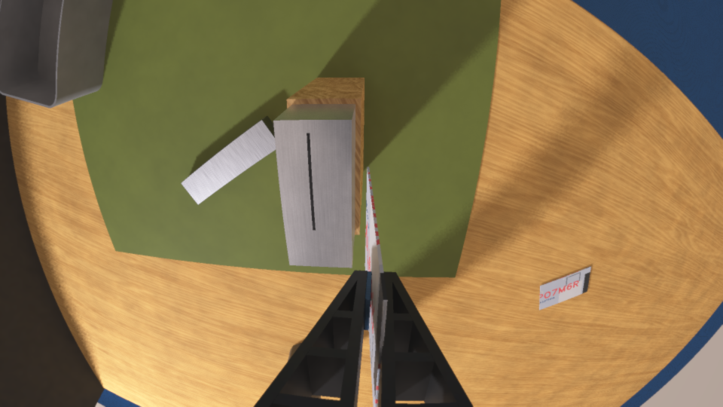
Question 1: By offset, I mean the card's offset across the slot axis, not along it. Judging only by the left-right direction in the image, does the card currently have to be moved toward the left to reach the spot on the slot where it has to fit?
Yes
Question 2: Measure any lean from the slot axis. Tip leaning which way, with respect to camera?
Away from the camera.
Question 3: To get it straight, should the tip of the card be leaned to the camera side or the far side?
Lean it 3° to the camera side.
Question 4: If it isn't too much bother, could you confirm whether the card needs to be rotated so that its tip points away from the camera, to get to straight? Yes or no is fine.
No
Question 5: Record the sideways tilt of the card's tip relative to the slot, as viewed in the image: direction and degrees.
Left, 2°
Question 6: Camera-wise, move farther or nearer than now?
Nearer
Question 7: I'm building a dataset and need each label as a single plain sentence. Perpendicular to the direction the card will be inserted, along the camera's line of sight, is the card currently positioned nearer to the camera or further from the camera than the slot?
It is positioned further from the camera.
